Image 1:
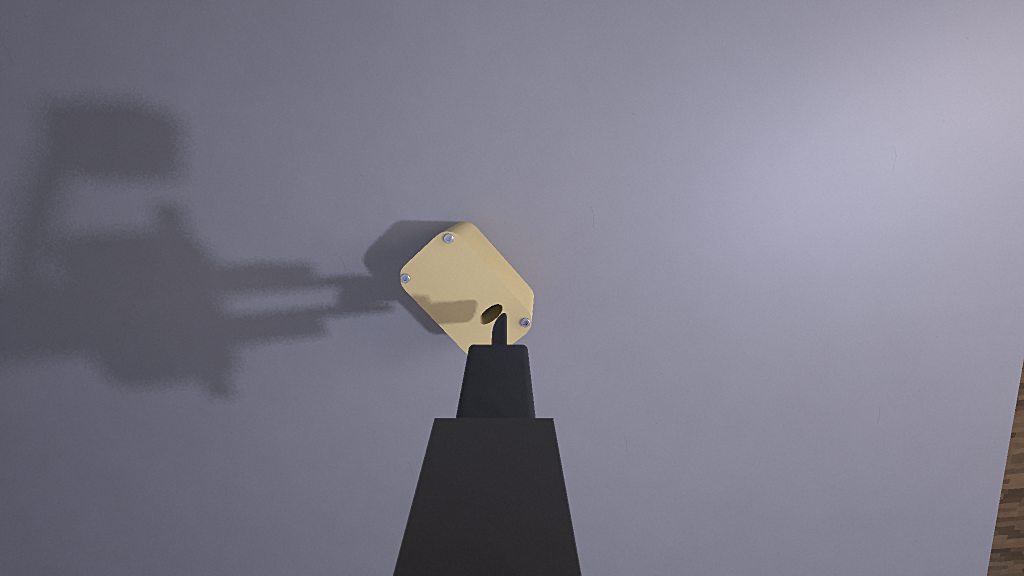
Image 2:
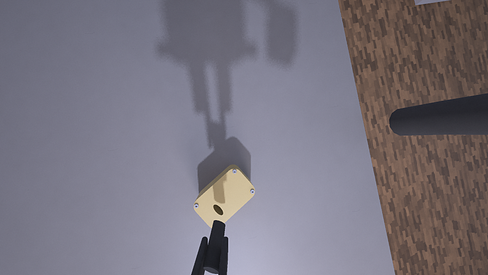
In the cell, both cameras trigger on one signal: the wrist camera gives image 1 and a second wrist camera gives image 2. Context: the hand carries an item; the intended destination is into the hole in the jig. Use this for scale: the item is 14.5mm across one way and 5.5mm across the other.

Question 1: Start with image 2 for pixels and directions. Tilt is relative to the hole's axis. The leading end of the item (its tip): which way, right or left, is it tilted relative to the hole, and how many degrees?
Right, 2°
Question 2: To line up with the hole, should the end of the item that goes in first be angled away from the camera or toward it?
away
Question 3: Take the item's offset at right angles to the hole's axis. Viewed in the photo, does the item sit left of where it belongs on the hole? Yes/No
No
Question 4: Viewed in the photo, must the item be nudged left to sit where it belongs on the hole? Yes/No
Yes
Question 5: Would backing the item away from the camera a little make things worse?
Yes
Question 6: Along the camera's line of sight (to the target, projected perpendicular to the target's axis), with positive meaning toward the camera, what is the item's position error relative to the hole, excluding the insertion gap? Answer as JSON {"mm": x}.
{"mm": -7.0}
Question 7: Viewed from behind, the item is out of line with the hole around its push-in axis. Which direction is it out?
Counterclockwise
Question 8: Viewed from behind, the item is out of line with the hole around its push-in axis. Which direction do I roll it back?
Clockwise
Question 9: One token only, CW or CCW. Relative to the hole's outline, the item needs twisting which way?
CW
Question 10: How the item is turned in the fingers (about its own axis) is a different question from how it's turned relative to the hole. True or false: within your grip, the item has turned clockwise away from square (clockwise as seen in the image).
True
